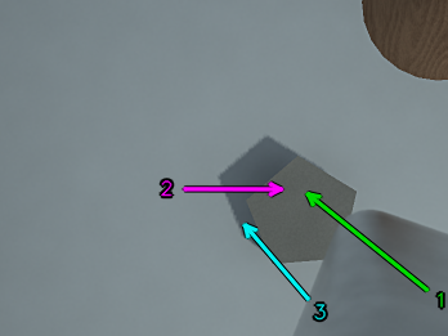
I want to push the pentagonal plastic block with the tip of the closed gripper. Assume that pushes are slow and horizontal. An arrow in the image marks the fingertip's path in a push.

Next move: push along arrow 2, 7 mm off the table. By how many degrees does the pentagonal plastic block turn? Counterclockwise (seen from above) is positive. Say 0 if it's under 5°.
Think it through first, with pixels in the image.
The push goes from (185, 189) to (280, 189).
In the image, it goes mostly right.
The center of mass is at (300, 212).
The push's line passes above the center of mass.
Pushing right, above the center of mass, turns it clockwise.
Answer: -18
